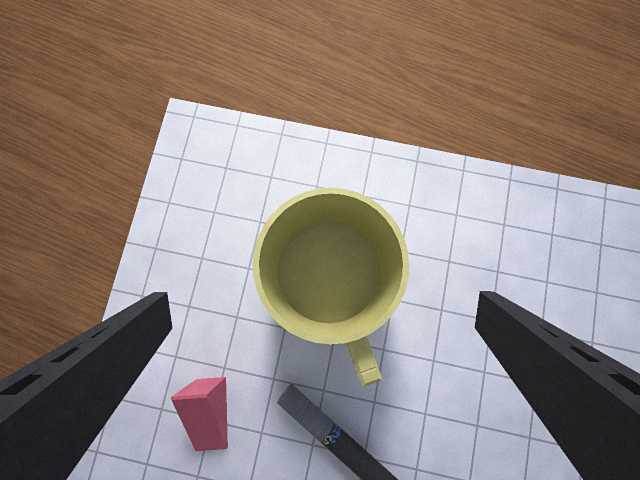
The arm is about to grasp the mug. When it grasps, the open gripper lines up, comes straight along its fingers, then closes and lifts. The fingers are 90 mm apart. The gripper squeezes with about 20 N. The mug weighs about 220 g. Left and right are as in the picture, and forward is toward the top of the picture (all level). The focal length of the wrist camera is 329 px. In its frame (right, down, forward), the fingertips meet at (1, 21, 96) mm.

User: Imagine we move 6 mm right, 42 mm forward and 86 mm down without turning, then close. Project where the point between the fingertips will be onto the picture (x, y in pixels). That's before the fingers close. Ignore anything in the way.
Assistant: (333, 226)

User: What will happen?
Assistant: It's held firmly, and lifts cleanly.

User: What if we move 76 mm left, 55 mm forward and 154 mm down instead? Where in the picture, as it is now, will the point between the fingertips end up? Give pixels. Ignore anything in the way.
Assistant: (224, 226)

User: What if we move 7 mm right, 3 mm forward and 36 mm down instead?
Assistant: (341, 296)
